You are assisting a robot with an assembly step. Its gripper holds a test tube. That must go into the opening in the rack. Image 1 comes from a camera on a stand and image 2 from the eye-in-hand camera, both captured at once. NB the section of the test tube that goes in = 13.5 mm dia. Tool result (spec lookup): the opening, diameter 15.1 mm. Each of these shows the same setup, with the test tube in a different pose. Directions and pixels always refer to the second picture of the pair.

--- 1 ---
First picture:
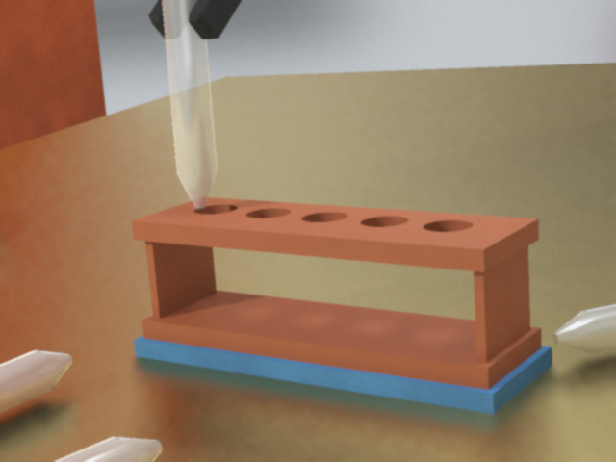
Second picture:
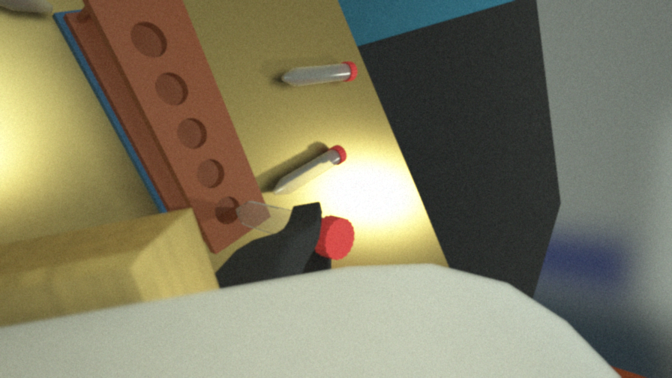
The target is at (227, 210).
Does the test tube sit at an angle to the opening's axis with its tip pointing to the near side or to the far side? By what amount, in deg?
1 degree to the far side
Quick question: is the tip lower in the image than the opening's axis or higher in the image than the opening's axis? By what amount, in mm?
1 mm higher
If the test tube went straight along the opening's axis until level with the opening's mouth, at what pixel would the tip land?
(237, 210)

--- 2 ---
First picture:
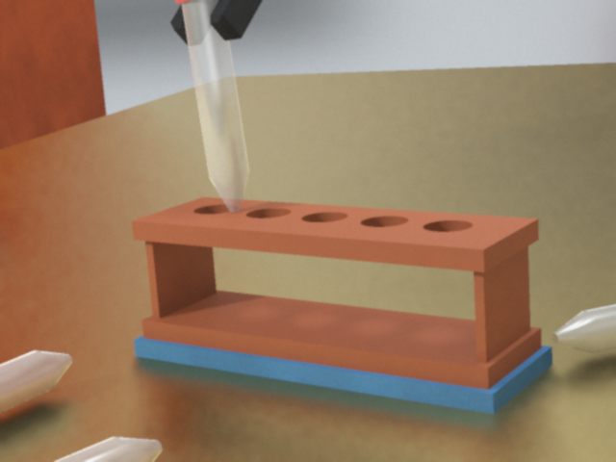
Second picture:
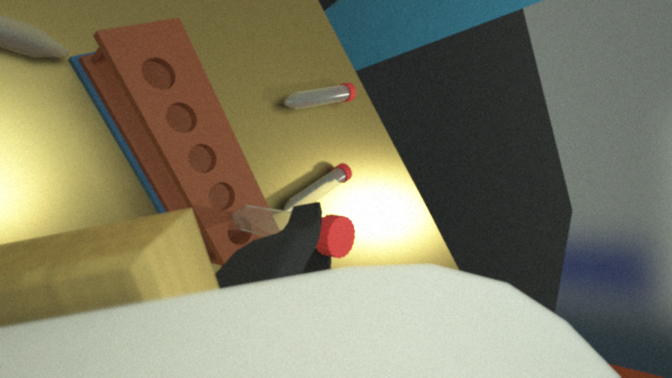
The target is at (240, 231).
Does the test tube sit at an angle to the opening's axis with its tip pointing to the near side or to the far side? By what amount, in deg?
3 degrees to the near side
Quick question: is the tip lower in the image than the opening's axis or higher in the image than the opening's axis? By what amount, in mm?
8 mm higher
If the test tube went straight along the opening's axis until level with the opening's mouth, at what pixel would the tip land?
(234, 215)

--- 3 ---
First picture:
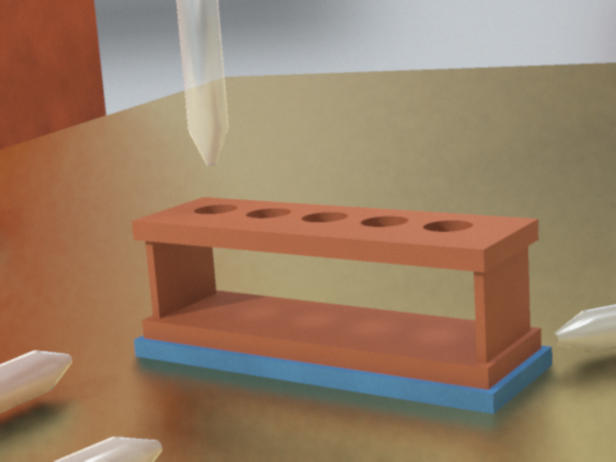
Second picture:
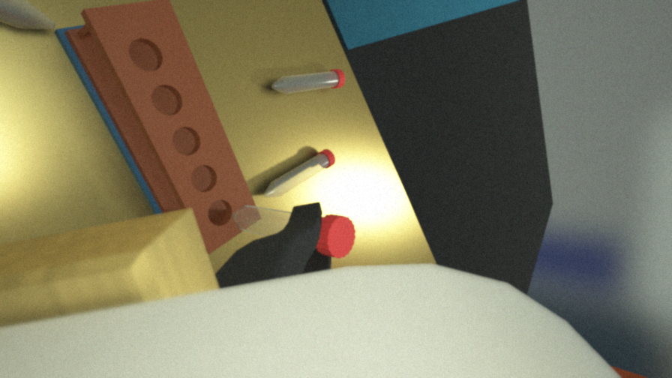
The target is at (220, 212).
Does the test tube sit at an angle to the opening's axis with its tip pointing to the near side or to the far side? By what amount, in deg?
0 degrees
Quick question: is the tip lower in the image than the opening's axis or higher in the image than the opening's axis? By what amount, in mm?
0 mm
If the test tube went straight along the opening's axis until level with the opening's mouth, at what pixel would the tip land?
(220, 212)

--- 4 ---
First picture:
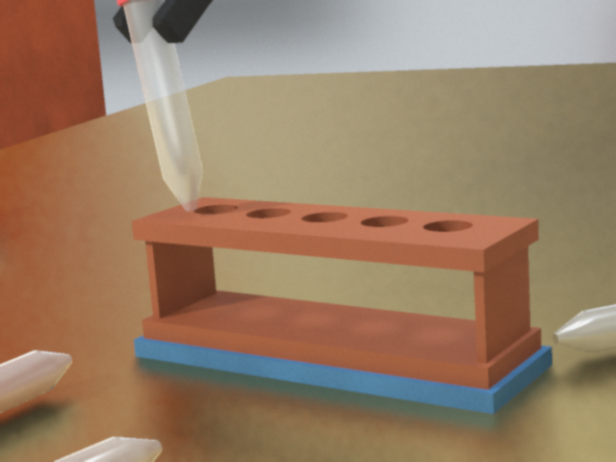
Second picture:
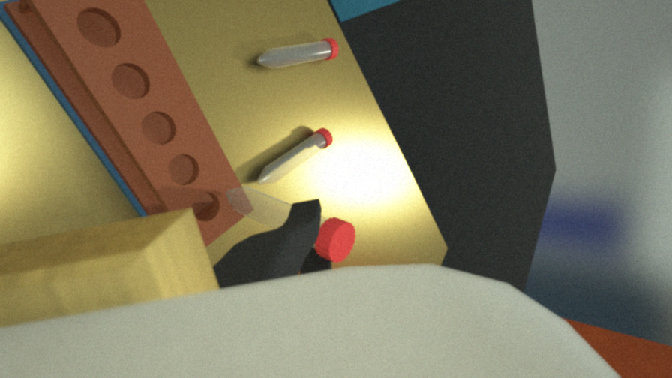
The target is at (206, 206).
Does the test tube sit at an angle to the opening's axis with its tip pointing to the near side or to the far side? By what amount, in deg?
6 degrees to the near side
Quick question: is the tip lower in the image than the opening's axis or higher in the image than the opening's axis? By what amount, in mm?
9 mm higher
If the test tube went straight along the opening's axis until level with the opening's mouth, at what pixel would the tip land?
(226, 193)
